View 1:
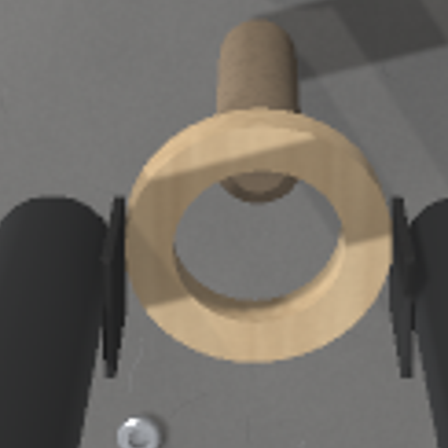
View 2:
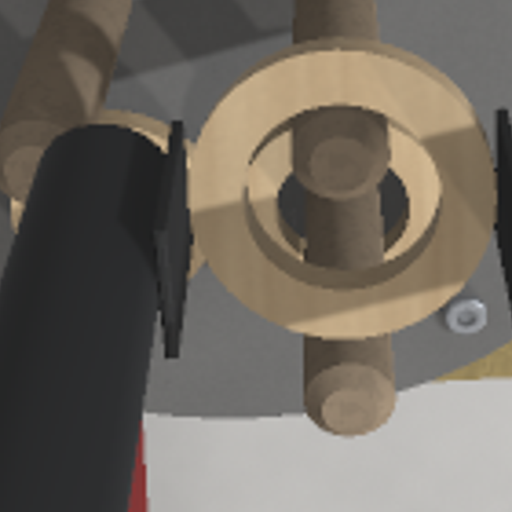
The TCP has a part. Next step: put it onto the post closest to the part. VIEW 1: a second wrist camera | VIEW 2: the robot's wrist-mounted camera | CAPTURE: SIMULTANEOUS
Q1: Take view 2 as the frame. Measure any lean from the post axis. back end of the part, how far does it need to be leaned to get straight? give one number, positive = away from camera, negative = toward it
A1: +9°
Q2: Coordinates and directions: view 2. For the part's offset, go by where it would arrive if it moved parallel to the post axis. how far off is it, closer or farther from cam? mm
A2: closer, 3.2 mm
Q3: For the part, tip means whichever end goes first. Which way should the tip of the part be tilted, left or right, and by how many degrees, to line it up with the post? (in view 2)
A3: Left, 4 degrees
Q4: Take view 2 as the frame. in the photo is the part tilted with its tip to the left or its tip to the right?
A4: right
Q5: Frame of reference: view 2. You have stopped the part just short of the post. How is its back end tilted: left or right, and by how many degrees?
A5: Left, 4°
